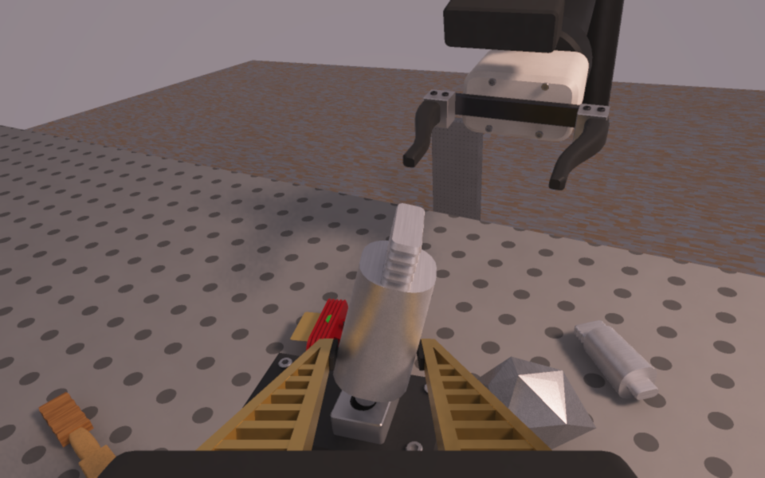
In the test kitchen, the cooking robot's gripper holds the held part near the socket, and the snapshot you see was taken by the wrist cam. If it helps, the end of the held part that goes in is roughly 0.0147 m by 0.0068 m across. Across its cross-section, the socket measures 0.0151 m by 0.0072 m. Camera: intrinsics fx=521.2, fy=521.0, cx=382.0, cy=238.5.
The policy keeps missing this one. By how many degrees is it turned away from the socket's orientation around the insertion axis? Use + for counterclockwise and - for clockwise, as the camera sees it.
10°
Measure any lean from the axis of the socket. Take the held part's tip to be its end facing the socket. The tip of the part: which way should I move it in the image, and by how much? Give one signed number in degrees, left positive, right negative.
-14°
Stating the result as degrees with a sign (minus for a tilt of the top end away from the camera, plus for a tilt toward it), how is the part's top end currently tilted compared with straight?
+6°
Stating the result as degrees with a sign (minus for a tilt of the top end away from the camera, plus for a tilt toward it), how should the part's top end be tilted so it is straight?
-6°
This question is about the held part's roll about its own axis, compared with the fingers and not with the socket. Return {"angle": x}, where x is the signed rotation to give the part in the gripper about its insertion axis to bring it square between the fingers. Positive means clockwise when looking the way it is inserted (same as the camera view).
{"angle": -7}
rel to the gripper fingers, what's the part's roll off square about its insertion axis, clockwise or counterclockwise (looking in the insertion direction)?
clockwise
